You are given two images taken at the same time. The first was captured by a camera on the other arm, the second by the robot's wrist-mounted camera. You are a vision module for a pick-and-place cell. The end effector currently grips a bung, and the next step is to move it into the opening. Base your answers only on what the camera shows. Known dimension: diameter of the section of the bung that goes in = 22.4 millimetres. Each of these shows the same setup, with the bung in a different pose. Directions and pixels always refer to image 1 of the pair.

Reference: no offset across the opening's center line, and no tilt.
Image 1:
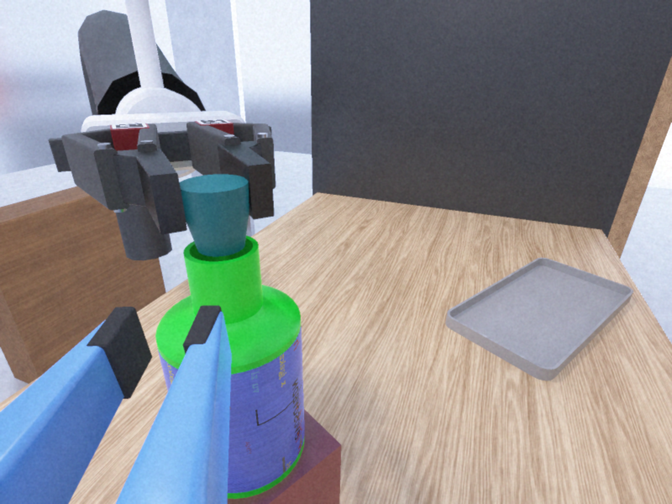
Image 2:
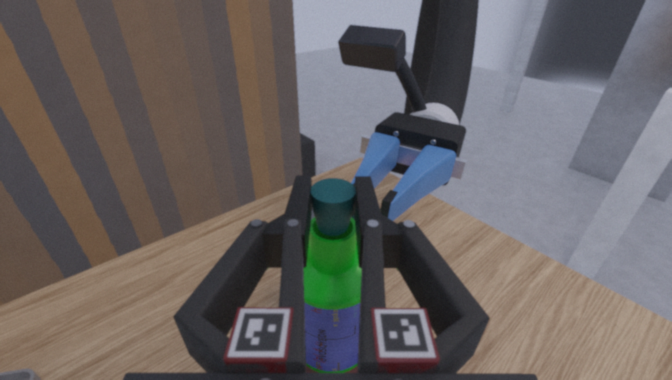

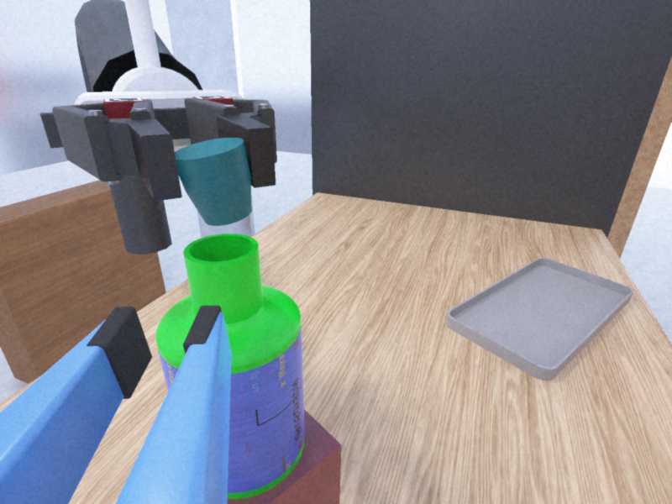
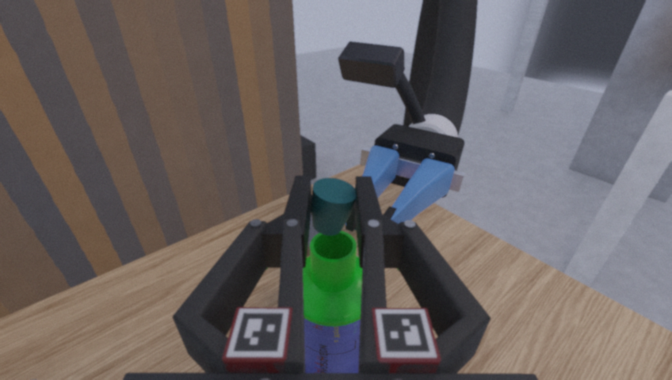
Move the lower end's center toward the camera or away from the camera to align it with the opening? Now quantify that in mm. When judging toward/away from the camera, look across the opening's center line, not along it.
Away, 1 mm

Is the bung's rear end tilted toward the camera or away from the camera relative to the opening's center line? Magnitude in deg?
Toward, 2°

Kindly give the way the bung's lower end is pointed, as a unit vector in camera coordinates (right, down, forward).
[0.14, 0.85, 0.51]

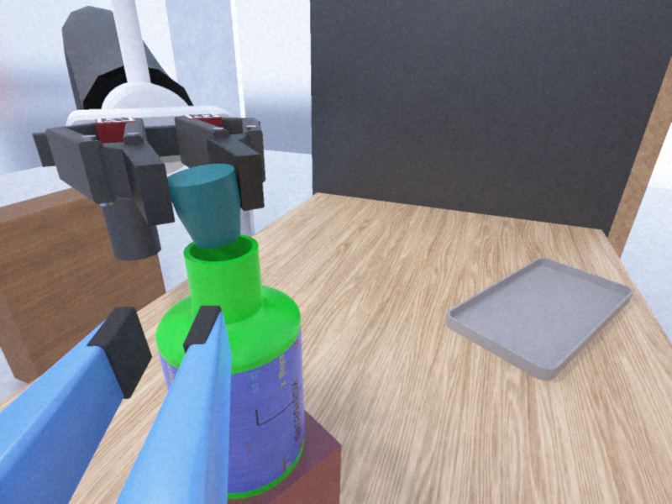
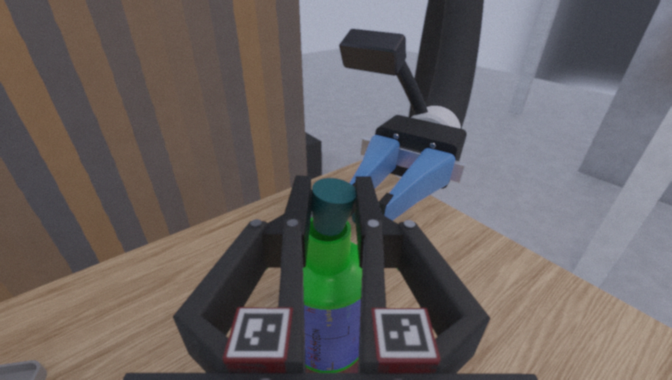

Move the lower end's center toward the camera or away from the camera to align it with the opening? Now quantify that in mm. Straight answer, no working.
Toward, 2 mm

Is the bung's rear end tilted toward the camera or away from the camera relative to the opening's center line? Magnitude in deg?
Toward, 1°

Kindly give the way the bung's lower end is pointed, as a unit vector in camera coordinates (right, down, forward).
[0.11, 0.86, 0.49]

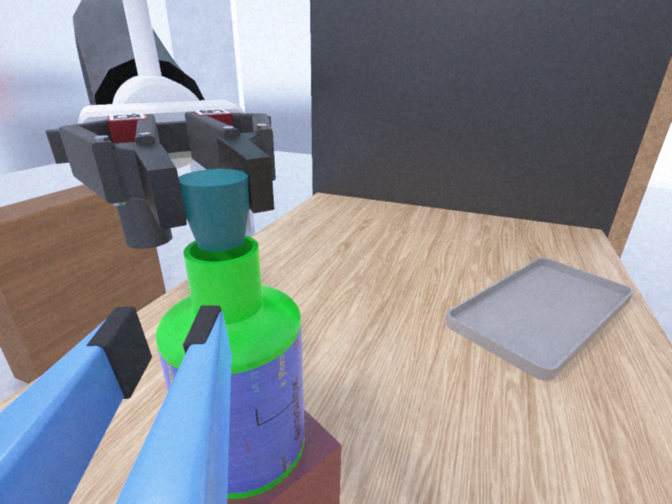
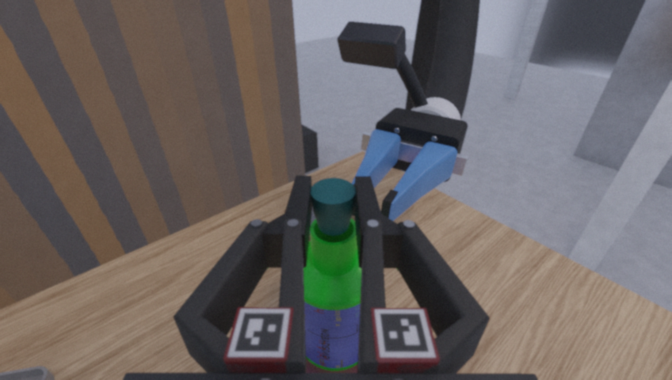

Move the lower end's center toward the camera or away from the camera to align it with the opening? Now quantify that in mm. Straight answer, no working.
0 mm

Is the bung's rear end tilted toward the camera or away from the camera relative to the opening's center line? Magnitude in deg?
0°

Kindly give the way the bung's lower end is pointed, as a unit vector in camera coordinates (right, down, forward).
[-0.01, 0.90, 0.43]

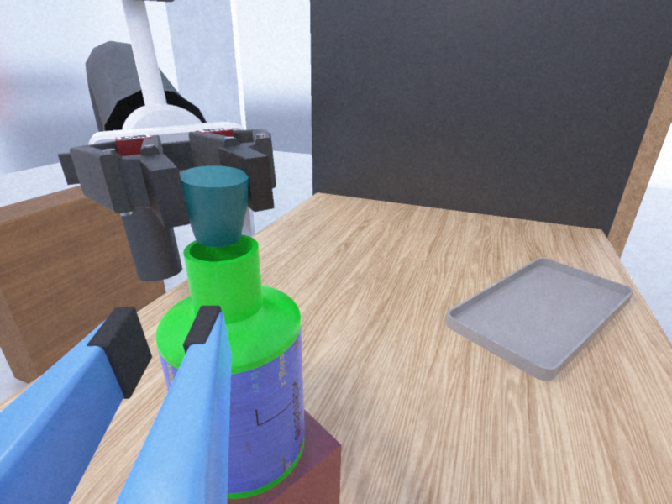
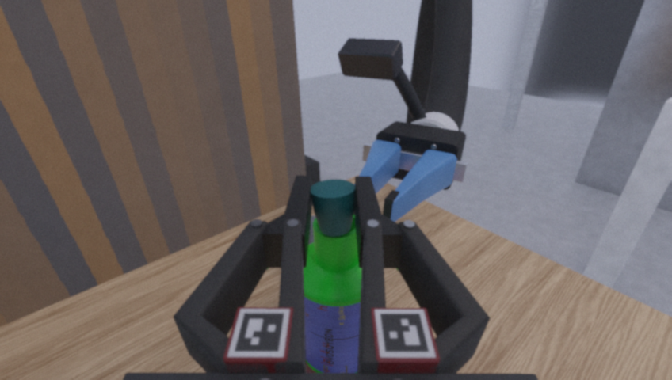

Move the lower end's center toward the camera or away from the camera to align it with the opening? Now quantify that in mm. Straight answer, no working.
Toward, 7 mm

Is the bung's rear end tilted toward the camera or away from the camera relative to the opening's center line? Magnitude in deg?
Toward, 5°

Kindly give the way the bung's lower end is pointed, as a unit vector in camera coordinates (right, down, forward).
[-0.09, 0.87, 0.49]
